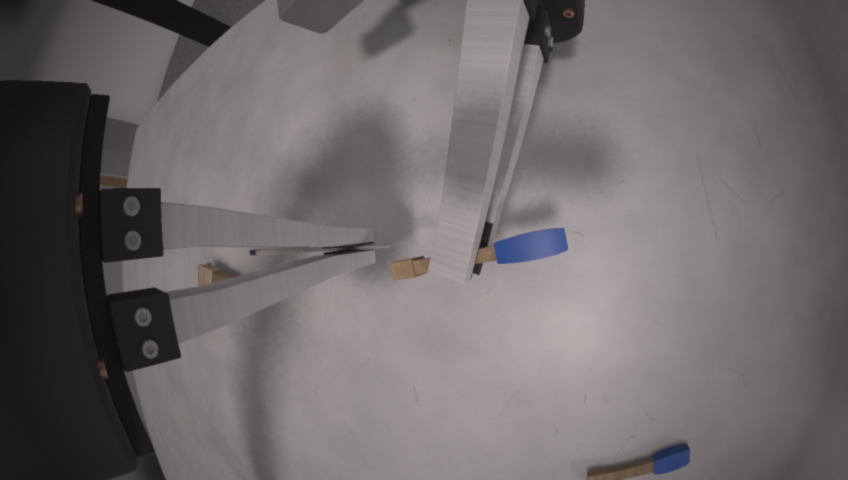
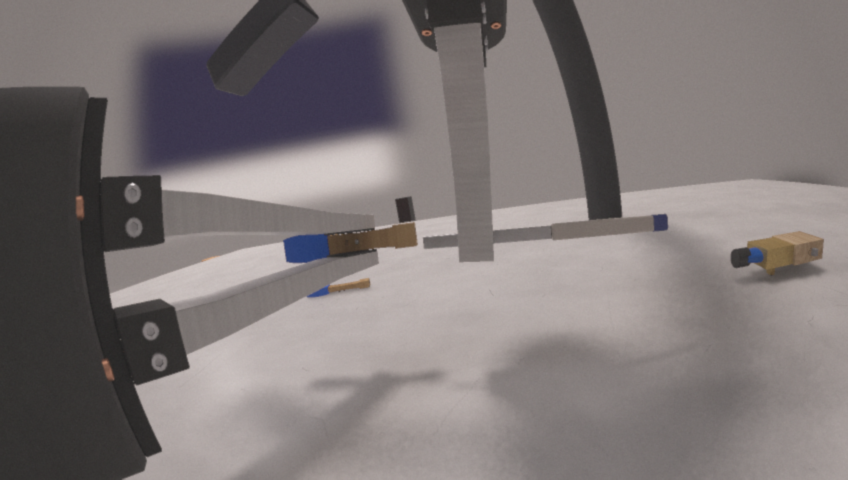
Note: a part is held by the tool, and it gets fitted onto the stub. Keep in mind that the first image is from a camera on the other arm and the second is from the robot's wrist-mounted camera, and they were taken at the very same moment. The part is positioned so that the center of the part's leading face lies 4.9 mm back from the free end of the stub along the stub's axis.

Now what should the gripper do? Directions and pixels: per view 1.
Tilt the part's back end 8.2 degrees down in the image, pivoting on its leading end. Move the part 9 mm up in the image and 2 mm farther from the camera. Then push it straight on.
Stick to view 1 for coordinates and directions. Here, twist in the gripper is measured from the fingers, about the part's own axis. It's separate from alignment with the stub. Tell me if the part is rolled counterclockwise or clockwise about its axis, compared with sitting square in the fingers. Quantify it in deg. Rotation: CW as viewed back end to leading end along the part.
0.1 degrees counterclockwise
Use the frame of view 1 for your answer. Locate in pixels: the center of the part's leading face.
[398, 269]
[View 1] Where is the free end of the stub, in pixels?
[390, 245]
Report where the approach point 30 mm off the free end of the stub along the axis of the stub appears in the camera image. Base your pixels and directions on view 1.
[463, 242]
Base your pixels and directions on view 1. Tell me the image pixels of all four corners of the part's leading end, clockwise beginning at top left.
[389, 262], [403, 259], [407, 276], [393, 281]
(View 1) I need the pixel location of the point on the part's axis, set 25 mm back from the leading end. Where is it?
[460, 258]
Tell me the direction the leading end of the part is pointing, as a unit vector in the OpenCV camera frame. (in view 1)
[-0.87, 0.19, 0.45]
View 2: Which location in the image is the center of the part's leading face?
[415, 233]
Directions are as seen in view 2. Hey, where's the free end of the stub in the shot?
[423, 242]
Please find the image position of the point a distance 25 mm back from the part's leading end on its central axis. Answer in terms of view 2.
[359, 241]
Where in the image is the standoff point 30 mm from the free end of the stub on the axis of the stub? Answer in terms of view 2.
[354, 248]
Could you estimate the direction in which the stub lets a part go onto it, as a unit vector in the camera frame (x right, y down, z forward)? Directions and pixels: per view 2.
[0.97, -0.08, -0.22]
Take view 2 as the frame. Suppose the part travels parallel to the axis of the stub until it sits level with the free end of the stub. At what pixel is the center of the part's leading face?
[427, 232]
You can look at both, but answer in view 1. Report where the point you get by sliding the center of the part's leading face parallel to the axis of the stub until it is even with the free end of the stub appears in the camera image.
[387, 269]
